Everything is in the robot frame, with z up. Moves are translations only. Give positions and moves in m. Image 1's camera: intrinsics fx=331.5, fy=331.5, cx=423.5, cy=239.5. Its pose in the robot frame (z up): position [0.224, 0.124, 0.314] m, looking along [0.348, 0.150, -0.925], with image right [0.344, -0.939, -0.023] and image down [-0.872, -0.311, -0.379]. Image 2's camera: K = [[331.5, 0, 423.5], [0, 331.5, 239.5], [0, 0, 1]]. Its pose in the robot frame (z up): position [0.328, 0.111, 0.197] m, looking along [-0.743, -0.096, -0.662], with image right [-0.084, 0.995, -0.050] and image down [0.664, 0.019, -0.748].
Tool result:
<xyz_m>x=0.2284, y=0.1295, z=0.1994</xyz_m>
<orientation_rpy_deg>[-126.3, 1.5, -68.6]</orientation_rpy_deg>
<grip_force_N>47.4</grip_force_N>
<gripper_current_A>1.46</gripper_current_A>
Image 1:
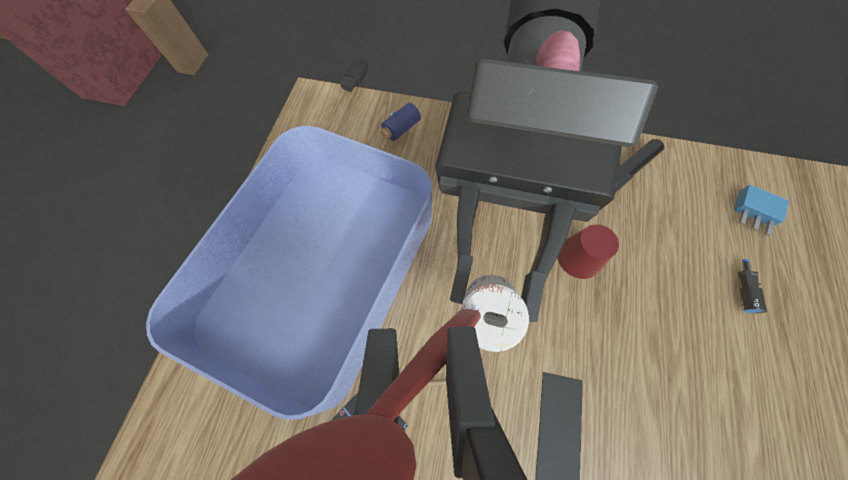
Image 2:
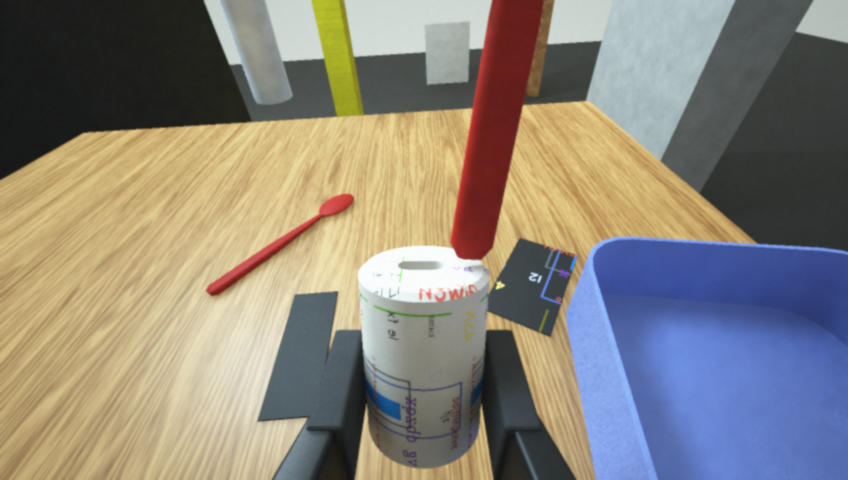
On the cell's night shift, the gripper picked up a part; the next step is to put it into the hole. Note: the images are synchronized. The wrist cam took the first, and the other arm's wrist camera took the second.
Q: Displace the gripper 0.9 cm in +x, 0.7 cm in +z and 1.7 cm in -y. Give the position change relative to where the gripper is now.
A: x=0.0090, y=-0.0170, z=0.0070

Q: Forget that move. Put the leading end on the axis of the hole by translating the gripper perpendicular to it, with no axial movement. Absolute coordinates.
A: x=0.2293, y=0.1159, z=0.2000

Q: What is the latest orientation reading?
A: [-126.3, 1.5, -68.6]
